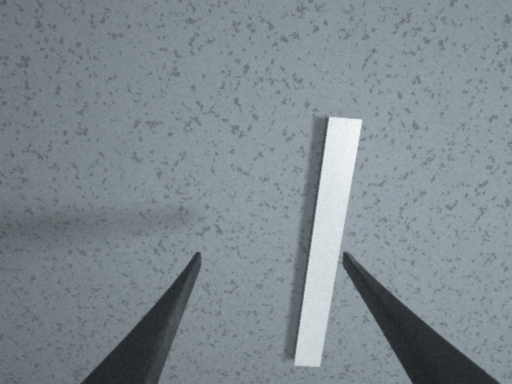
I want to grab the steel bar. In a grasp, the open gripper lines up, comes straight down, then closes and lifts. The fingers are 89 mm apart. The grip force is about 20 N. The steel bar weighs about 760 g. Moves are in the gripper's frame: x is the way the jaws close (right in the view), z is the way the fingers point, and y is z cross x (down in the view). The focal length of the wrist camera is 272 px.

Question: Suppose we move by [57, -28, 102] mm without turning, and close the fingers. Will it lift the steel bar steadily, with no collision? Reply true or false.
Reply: false
